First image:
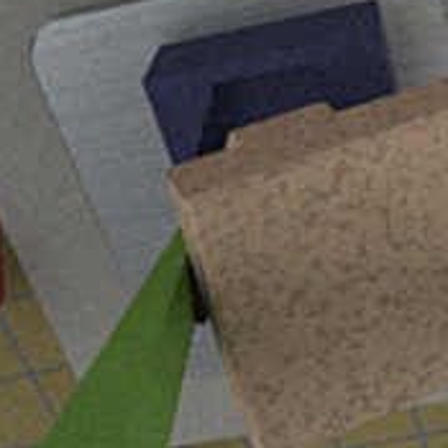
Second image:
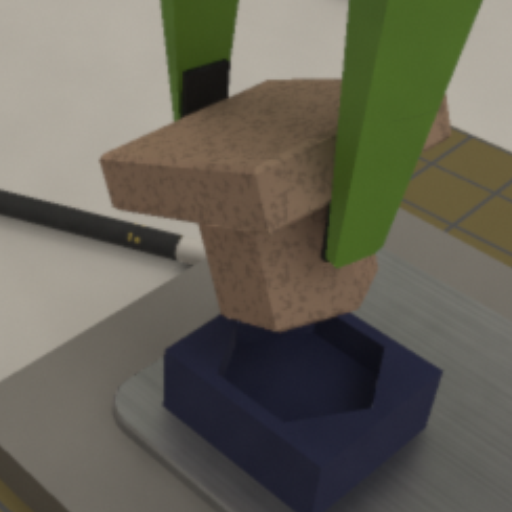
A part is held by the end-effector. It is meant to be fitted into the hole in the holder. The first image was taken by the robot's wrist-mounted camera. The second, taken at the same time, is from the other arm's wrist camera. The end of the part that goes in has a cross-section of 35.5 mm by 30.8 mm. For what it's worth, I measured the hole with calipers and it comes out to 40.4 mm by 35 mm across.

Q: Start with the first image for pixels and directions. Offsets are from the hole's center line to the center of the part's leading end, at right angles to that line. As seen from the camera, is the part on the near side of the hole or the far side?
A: near
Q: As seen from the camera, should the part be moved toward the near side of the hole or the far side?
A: far
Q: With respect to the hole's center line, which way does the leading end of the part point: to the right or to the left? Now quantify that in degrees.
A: left, 22 degrees
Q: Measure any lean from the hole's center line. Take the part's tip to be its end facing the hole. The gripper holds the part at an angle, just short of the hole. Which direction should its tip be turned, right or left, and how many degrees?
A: Right, 22 degrees
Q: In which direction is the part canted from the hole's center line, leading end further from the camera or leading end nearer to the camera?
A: further
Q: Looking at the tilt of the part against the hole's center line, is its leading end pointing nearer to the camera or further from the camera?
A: further
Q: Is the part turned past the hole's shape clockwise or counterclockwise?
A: clockwise
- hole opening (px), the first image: (286, 150)
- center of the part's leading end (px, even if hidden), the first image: (292, 188)
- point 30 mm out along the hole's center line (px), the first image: (274, 226)
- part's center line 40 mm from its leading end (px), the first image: (379, 287)
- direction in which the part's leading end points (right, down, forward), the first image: [-0.40, -0.40, 0.83]
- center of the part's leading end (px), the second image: (300, 296)
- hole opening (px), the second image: (301, 360)
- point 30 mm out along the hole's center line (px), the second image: (318, 257)
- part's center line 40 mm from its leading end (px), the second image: (263, 119)
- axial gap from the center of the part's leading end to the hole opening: 17.9 mm
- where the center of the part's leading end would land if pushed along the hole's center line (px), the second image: (291, 355)
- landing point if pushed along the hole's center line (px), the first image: (298, 145)
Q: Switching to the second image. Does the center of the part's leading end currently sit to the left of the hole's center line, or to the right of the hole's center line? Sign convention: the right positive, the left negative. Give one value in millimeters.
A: -2.5
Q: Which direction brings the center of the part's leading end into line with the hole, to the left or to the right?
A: right
